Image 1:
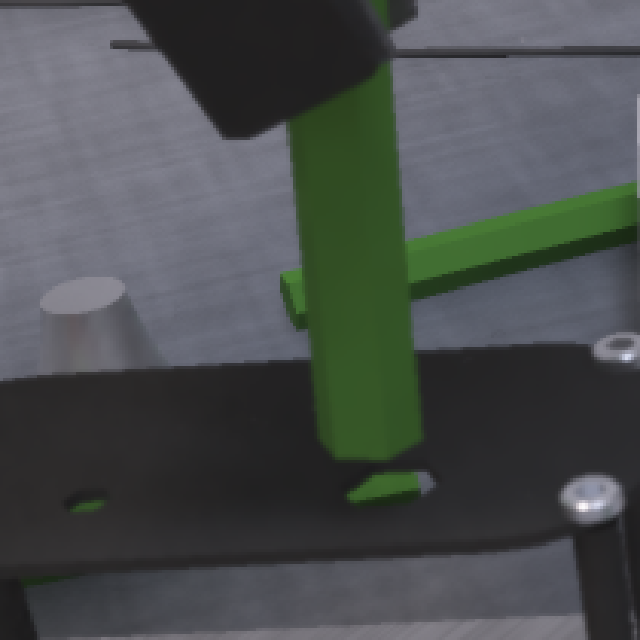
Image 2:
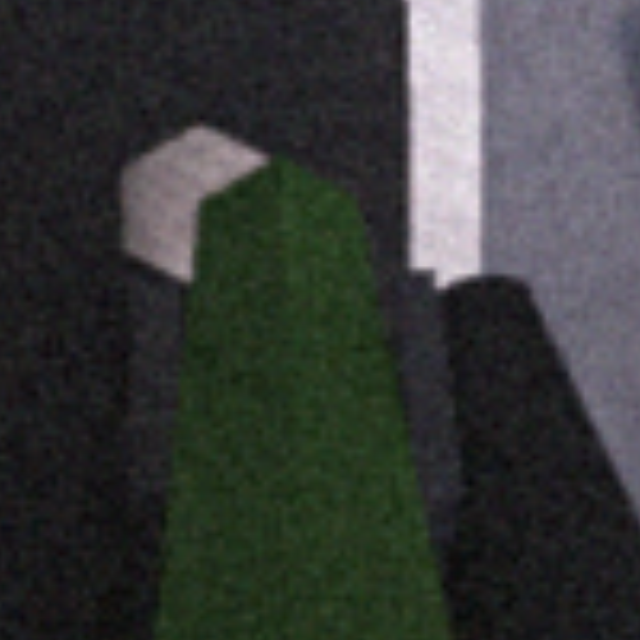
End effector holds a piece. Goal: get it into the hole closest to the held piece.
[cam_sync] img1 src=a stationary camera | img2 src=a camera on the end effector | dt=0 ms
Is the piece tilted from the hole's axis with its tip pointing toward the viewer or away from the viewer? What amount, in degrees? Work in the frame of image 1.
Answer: toward, 1 degree
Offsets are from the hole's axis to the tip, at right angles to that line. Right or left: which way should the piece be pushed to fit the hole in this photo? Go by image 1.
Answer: It should be pushed to the right.
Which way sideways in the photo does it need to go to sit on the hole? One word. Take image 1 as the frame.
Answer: right
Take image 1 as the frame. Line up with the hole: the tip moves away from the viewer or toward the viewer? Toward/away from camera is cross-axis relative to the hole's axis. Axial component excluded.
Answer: away
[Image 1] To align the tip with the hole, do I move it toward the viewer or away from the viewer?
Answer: away
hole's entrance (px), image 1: x=390, y=482
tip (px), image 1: x=370, y=438
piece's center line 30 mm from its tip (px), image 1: x=344, y=156
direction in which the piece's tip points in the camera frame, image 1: [0.03, 0.86, 0.51]
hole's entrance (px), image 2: x=201, y=211
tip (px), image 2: x=277, y=243
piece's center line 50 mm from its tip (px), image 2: x=290, y=468
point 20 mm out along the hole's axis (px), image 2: x=212, y=304
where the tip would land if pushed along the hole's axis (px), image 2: x=271, y=210
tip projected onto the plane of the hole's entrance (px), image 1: x=382, y=502
